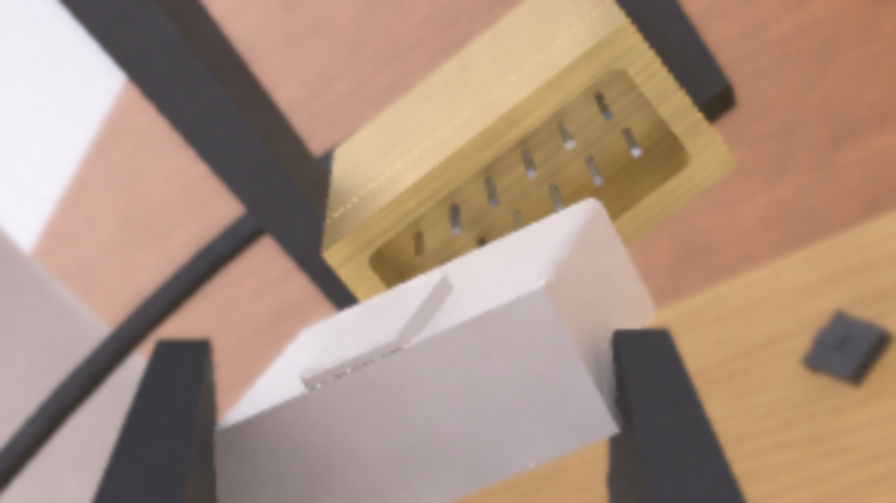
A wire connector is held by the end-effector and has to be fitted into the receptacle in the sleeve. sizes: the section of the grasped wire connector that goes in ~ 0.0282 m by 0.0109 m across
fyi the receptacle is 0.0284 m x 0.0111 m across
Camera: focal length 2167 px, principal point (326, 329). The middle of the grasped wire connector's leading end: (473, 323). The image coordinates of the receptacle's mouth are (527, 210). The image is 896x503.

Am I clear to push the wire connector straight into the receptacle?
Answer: No. Swing the wire connector's rear end 14 degrees right, pivoting on its leading end. Twist it 10 degrees counterclockwise, as seen from its rear end. Shift the wire connector 6 mm right and 4 mm toward the camera. Then guide it straight in.
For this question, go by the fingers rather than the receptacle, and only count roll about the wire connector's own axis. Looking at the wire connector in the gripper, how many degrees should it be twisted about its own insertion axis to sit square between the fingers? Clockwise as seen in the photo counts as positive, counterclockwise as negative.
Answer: 28°
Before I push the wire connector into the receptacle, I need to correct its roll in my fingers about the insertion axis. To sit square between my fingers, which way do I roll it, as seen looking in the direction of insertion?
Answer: Clockwise
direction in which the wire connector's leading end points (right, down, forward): [0.28, -0.32, 0.91]
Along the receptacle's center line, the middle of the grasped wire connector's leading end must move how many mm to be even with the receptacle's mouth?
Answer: Can't tell exactly when looking along the axis: roughly 8 to 28 mm. A side view would help.
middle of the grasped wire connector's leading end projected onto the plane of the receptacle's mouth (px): (466, 260)
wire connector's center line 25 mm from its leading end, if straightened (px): (485, 429)
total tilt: 15 degrees
